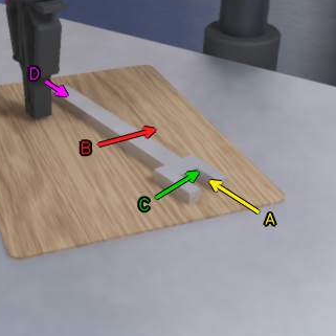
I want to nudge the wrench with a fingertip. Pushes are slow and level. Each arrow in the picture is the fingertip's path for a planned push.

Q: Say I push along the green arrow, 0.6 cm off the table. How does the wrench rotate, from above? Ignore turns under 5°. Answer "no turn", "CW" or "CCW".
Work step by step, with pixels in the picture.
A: The push goes from [156, 197] to [196, 173].
In the picture, it goes mostly right.
The center of mass is at [130, 139].
The push's line passes below the center of mass.
Pushing right, below the center of mass, turns it counterclockwise.
Answer: CCW
